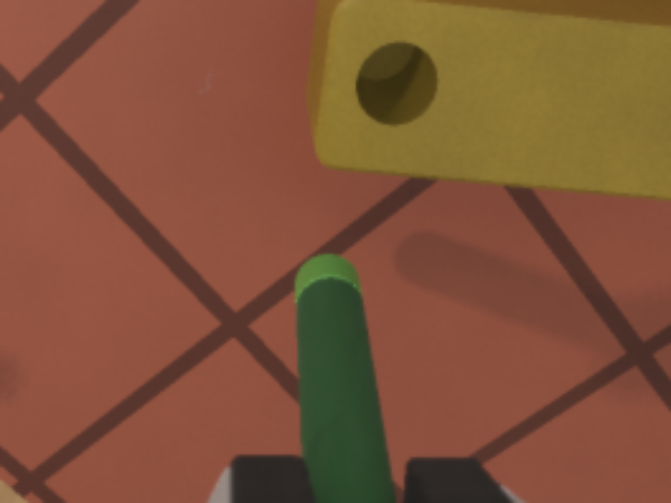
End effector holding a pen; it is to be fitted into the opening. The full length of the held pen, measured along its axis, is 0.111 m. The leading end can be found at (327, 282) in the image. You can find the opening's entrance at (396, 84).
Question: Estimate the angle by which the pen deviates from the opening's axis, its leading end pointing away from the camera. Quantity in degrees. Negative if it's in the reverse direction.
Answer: +3

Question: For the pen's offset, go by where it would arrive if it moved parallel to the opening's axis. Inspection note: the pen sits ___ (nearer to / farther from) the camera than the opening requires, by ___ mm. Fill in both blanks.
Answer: Farther from, 28.1 mm

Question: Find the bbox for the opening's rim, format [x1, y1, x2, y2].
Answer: [356, 42, 437, 125]

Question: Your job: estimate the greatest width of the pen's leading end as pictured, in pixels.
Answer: 53 px

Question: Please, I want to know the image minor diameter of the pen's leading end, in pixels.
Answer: 49 px

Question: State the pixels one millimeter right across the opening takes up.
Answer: 6.6

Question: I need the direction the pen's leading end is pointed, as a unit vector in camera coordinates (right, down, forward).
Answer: [0.02, -0.52, 0.85]

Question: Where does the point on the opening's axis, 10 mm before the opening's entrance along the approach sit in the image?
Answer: (404, 103)

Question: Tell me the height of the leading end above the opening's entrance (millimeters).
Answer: 1.8 mm

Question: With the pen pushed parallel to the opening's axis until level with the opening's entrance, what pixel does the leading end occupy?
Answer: (326, 278)

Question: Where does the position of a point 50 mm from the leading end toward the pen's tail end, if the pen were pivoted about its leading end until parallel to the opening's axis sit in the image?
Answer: (352, 441)
